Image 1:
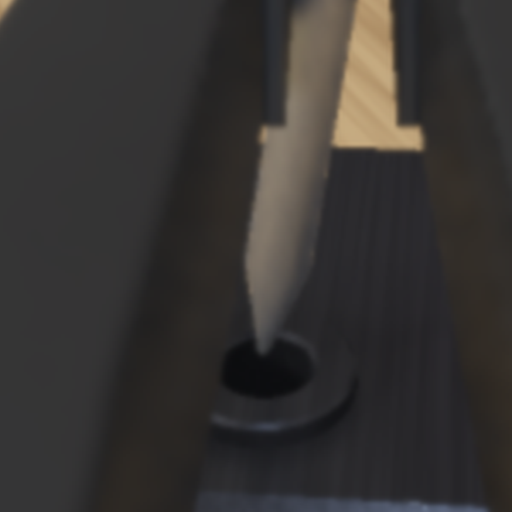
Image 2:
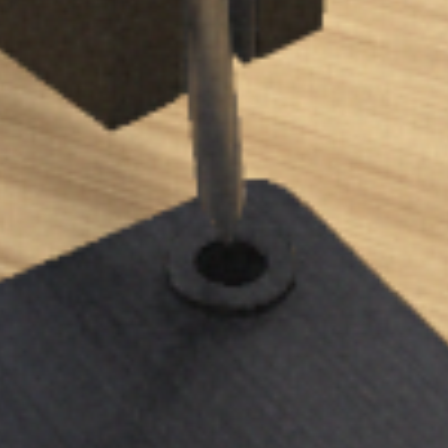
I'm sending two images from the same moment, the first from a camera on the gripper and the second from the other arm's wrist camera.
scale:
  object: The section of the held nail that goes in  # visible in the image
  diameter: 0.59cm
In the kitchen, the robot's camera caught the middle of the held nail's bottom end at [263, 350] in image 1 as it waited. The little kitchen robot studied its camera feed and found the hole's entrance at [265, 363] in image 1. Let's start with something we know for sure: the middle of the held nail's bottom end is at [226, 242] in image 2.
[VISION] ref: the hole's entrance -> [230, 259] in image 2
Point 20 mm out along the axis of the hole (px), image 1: [263, 165]
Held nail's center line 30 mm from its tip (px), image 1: [314, 47]
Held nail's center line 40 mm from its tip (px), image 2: [203, 20]
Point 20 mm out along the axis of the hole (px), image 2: [238, 141]
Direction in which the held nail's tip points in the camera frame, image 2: [0.19, 0.64, 0.75]
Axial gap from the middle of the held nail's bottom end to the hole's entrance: 0.21 cm
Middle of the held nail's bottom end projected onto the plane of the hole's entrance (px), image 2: [225, 254]
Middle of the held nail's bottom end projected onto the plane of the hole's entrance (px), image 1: [263, 370]

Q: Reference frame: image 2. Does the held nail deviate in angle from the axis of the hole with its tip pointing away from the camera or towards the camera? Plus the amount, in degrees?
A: Away, 7°

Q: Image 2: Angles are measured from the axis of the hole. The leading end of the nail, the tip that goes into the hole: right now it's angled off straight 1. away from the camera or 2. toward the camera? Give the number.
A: 1

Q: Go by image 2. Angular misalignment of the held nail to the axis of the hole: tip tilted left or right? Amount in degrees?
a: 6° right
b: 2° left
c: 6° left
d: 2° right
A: a

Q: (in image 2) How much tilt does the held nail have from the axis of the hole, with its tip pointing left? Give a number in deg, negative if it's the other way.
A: -6

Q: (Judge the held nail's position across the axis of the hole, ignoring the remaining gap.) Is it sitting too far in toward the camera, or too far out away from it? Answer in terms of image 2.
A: Too far out away from it

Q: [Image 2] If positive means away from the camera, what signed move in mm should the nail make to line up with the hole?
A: -0.9 mm

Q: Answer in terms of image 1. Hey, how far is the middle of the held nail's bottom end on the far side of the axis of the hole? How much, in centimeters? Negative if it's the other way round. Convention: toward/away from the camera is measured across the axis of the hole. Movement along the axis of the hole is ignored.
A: -0.11

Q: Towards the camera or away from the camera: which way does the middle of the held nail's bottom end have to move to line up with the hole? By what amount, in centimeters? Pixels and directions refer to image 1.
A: Away, 0.11 cm
